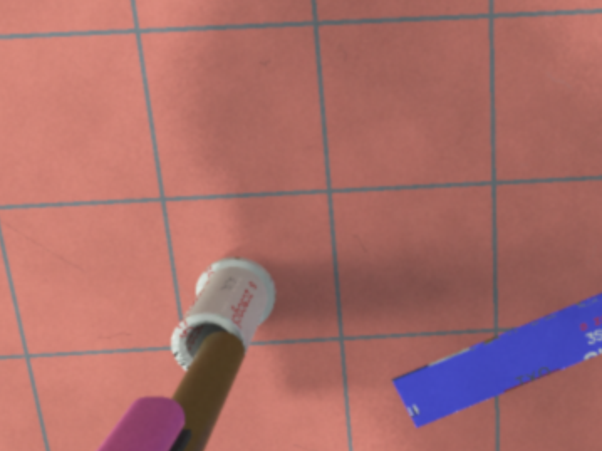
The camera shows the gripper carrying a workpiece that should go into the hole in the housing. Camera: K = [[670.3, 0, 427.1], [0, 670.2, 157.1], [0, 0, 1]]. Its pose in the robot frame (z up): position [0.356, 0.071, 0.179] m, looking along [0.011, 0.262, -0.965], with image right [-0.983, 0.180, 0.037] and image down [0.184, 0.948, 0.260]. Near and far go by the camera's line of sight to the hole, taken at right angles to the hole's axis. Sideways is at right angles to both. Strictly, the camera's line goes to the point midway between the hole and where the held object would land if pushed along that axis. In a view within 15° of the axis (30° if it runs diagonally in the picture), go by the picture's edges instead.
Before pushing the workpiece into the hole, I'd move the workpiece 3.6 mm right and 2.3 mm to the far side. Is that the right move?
Not yet. That move goes the wrong way. Shift the workpiece 3.6 mm left and 2.3 mm to the far side. Then push it straight in.
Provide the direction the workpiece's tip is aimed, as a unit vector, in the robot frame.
[0.00, 0.02, -1.00]
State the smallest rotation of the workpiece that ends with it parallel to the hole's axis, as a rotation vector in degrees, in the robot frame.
[-1, 0, 0]
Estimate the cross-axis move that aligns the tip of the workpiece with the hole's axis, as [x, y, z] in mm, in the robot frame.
[4.3, -0.4, 0.0]
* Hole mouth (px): (208, 347)
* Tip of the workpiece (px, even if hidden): (224, 348)
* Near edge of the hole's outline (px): (218, 327)
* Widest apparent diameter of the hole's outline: 49 px
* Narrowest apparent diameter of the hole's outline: 43 px
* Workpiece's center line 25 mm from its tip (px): (193, 410)
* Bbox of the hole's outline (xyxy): [183, 325, 233, 368]
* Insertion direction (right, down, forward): [-0.04, -0.26, 0.96]
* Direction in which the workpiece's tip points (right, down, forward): [-0.04, -0.24, 0.97]
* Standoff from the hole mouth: 1.3 mm
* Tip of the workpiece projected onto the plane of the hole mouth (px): (226, 345)
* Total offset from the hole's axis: 4.3 mm
